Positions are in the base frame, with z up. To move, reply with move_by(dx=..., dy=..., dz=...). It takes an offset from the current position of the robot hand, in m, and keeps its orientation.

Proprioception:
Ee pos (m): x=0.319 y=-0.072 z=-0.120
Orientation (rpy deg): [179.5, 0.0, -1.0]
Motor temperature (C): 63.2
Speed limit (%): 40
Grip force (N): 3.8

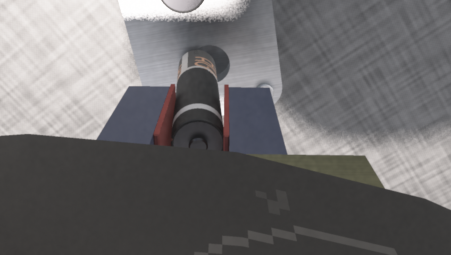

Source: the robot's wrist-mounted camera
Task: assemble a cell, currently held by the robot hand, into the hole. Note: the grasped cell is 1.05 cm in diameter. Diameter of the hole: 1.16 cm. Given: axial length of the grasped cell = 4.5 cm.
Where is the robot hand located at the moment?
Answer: x=0.319 y=-0.072 z=-0.120
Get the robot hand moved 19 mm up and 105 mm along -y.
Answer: move_by(dx=0.000, dy=-0.105, dz=0.019)
